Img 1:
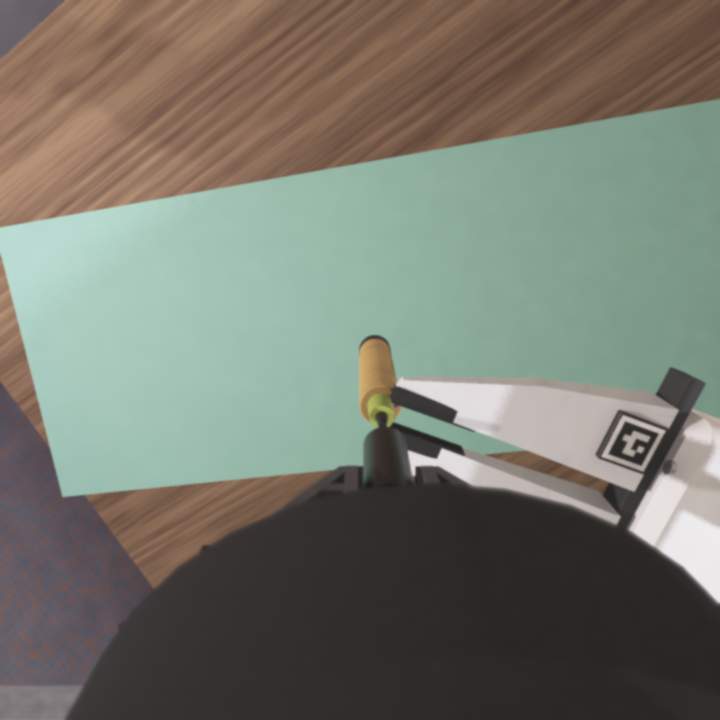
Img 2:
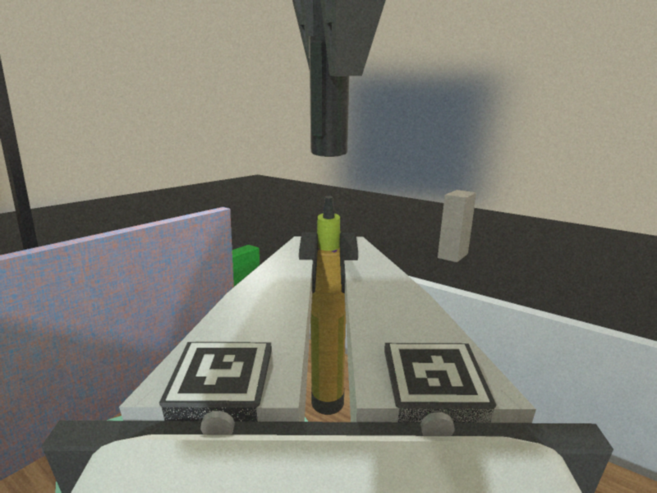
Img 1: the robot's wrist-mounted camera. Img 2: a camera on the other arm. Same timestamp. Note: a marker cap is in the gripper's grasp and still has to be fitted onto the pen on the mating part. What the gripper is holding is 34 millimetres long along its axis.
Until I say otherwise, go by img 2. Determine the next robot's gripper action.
It's lined up and straight, so push it straight on.
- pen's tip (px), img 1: (382, 426)
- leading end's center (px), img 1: (384, 446)
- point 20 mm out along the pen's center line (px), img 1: (385, 453)
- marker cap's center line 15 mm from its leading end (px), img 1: (387, 470)
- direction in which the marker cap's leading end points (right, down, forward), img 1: [0.00, -0.26, 0.97]
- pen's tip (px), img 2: (328, 197)
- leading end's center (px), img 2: (329, 152)
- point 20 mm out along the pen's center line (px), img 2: (329, 138)
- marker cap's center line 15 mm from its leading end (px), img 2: (329, 104)
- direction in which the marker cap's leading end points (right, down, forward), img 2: [-0.01, 0.90, 0.44]
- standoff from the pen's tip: 15 mm
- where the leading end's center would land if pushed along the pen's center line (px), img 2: (328, 197)
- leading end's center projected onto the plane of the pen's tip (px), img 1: (382, 426)
